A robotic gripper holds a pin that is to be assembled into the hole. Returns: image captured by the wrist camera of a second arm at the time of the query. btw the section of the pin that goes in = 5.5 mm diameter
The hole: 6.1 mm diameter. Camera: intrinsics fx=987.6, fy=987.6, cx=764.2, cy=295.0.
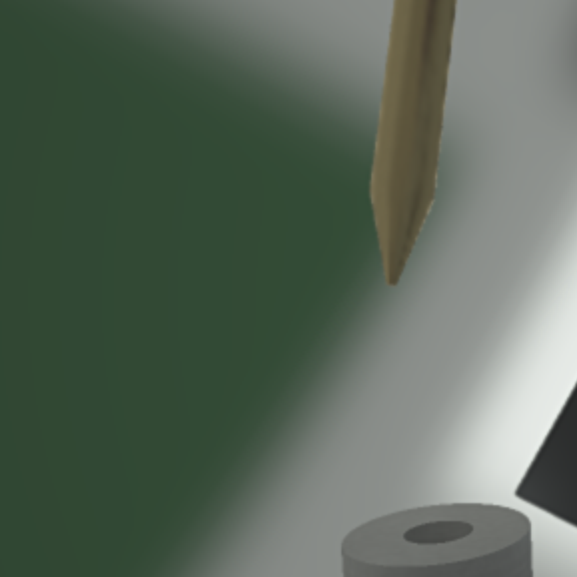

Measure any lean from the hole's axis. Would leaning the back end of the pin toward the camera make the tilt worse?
No
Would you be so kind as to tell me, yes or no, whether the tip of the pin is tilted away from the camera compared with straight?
No
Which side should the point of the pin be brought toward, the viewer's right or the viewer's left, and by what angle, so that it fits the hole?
The viewer's right, 9°
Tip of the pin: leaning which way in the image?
Left
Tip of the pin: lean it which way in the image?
Right
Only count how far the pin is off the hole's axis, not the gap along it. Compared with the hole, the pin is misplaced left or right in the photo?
Left
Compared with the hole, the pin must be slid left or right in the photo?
Right
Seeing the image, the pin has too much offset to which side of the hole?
The left
